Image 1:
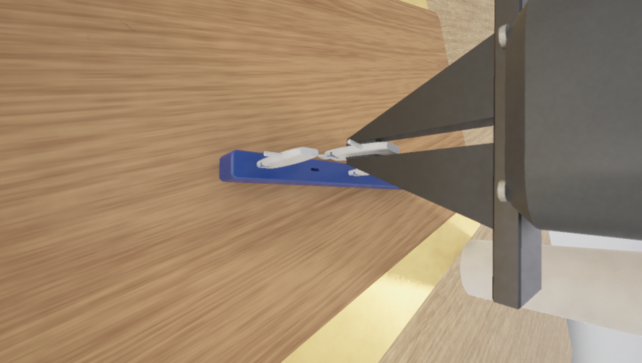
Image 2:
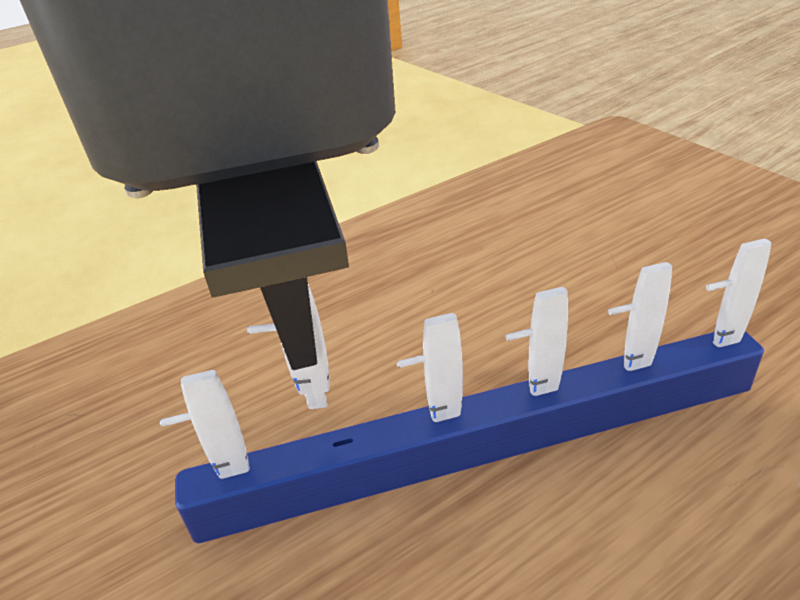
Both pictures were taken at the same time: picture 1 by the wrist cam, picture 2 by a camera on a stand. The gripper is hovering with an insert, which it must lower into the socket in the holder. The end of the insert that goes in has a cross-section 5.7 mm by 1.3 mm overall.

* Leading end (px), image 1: [321, 157]
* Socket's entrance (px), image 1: [314, 169]
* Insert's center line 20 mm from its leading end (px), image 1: [347, 153]
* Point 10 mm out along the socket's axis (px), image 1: [325, 167]
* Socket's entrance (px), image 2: [342, 442]
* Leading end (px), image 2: [318, 406]
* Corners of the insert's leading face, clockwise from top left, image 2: [308, 405], [327, 403], [327, 407], [308, 409]
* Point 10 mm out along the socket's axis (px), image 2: [338, 420]
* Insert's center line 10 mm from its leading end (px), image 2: [312, 384]
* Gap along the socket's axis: 12.2 mm
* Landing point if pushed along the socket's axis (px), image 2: [324, 434]
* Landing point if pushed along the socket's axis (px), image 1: [308, 160]

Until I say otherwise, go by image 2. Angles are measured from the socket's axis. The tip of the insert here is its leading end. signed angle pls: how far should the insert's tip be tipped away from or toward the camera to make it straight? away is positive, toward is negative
-5°

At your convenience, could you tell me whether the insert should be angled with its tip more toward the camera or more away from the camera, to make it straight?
Toward

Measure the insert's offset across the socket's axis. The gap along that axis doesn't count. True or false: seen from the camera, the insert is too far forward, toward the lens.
False

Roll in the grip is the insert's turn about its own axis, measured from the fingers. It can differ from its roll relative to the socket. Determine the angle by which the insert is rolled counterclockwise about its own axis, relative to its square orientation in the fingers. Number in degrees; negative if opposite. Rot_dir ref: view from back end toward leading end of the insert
-10

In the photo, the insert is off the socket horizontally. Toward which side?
The left side

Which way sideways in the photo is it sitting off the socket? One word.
left

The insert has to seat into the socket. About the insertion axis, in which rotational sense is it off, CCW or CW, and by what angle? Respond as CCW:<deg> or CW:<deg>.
CW:10

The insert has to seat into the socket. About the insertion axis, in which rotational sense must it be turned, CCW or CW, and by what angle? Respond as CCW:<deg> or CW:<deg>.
CCW:10
